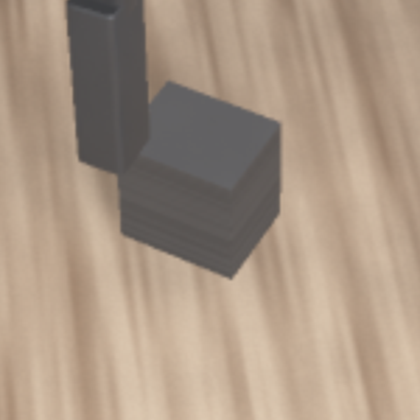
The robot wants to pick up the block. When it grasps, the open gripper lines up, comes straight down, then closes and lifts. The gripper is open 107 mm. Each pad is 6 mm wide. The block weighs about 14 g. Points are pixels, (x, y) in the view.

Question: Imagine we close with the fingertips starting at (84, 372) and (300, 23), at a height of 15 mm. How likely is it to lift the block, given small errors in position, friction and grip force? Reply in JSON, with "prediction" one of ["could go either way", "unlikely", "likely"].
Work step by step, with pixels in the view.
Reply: Way in: clear.
The fingers overlap it by 12 mm from their tips.
Width at the pads: 21 mm
Once gripped, the pads press on it head-on.
Weight: about 14 g
Center of mass: (199, 179), 1 mm horizontally from the middle of where it's gripped
The pads can hold that.
Answer: {"prediction": "likely"}
